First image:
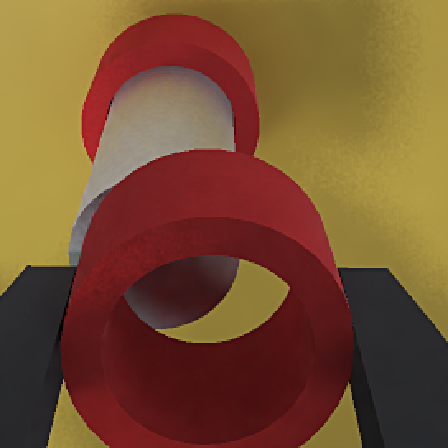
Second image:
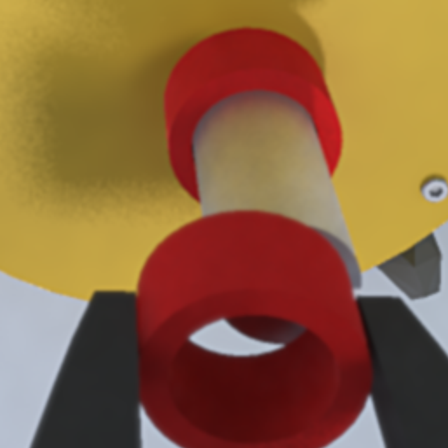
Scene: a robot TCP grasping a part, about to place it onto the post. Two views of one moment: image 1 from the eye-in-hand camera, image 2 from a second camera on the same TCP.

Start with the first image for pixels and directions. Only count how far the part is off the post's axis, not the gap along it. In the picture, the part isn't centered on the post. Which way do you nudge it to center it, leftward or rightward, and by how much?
Leftward, 5.7 mm

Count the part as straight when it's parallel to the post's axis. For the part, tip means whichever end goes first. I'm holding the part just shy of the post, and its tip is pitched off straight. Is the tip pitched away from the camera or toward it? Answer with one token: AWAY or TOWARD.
AWAY
